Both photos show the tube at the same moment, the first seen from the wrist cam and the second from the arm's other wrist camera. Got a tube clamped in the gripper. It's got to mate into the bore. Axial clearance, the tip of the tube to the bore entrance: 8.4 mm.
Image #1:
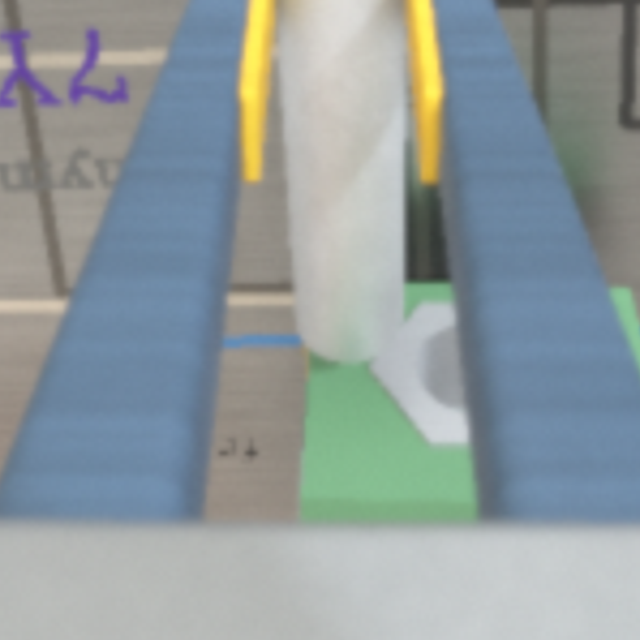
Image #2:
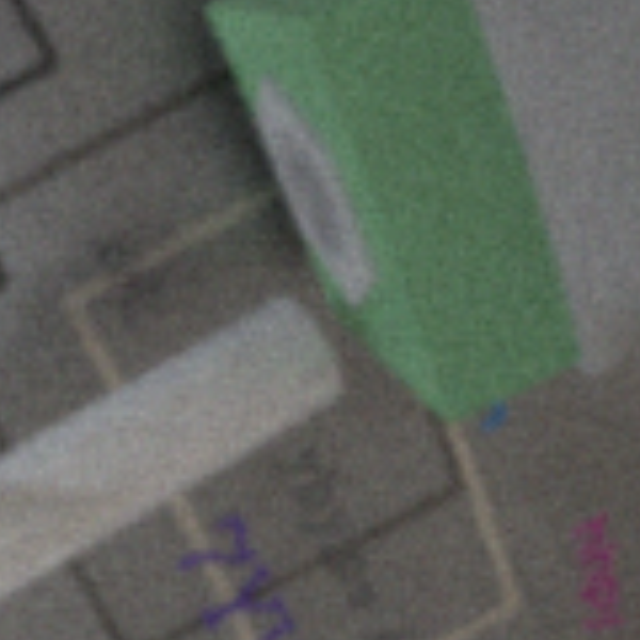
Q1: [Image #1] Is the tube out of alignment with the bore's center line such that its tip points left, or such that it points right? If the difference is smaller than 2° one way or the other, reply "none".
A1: none
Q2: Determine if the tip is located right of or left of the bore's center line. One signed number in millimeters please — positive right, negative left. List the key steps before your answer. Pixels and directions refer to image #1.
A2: Tip at (349, 317), bore at (482, 367)
Gap along the axis ≈ 8.4 mm
Pushed straight in, it lands at (349, 359)
Its miss has a component of 133.6 px left
Scale that way ≈ 6.33 px/mm
Offset = 133.6 / 6.33 = 21.1 mm
Final answer: -21.1
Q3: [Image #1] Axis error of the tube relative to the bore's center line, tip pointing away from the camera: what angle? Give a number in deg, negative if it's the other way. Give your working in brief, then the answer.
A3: If it were straight, the tube would be seen about 50° from end-on
It's seen about 38° from end-on
Its tail end leans 50 - 38 = 12° closer to the camera, so its tip points farther from the camera
Final answer: +12
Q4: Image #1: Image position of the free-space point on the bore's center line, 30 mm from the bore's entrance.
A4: (491, 210)
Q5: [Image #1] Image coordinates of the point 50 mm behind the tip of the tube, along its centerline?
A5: (342, 76)
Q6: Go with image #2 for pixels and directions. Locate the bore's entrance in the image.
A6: (311, 194)
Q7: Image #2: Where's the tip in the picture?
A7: (307, 347)
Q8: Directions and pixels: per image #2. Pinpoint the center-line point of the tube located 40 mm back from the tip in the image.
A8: (72, 485)
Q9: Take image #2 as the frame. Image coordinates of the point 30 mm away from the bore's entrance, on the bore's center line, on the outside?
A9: (117, 284)
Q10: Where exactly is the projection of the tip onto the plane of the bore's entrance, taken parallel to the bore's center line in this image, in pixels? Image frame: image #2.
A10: (358, 324)
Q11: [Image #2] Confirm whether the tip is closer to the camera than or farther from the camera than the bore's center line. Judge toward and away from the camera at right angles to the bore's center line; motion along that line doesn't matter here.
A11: Farther
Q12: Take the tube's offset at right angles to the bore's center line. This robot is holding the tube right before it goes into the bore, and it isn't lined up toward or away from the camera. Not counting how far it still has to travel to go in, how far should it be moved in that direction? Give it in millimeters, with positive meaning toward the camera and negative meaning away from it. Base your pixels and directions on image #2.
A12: +8.6 mm
